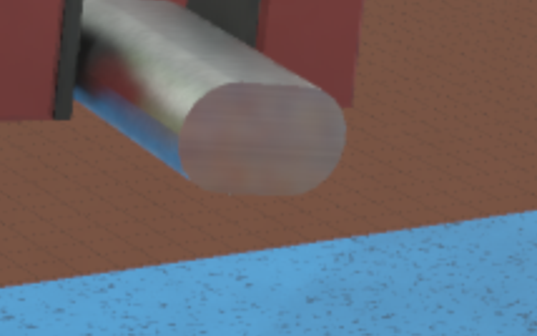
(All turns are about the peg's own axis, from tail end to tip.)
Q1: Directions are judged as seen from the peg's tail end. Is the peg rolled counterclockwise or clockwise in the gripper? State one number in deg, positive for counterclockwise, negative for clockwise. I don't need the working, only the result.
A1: 5
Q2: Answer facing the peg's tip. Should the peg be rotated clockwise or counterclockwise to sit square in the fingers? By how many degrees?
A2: counterclockwise, 5°
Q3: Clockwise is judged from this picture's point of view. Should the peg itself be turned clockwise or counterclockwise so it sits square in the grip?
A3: counterclockwise
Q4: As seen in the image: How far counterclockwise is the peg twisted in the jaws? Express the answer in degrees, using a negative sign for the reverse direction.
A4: -5
